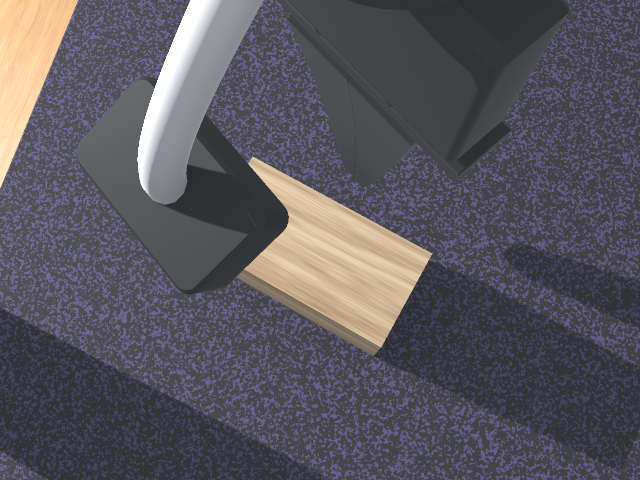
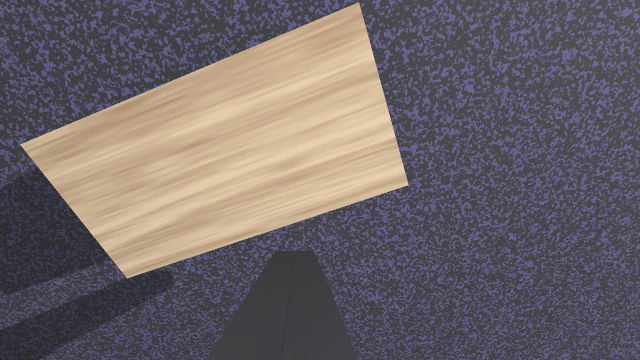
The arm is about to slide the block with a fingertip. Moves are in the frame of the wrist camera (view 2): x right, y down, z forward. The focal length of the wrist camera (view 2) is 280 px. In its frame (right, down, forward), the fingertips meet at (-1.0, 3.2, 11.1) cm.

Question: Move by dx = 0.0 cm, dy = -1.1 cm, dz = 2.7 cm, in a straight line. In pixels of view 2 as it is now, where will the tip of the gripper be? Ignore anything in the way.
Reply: (299, 222)

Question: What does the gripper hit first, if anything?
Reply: Nothing
